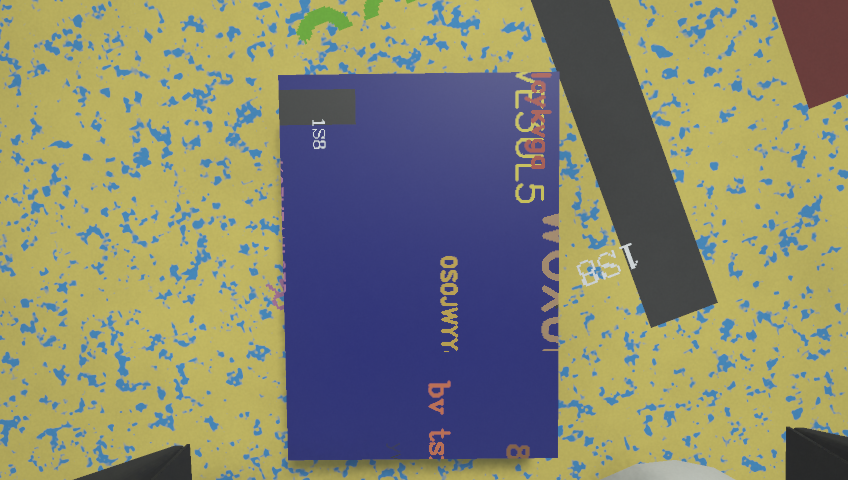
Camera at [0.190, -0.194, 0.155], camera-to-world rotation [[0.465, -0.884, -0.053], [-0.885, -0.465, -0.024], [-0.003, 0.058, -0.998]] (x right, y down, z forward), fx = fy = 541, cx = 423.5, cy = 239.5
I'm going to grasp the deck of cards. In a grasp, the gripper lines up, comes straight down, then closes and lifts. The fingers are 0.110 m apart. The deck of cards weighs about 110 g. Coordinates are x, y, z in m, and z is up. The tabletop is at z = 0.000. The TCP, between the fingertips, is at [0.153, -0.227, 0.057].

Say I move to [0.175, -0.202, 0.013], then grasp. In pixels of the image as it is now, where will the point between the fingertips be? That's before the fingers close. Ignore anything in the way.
[425, 269]

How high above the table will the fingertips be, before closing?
0.013 m

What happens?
It's held firmly, and lifts cleanly.

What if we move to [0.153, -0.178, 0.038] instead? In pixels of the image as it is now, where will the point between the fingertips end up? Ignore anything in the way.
[283, 321]

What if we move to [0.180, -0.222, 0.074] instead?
[556, 348]

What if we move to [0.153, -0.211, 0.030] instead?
[415, 379]

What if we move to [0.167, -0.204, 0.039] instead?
[416, 320]

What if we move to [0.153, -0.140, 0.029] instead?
[143, 237]

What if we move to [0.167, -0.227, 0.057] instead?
[522, 399]

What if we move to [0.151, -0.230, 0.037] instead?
[487, 435]
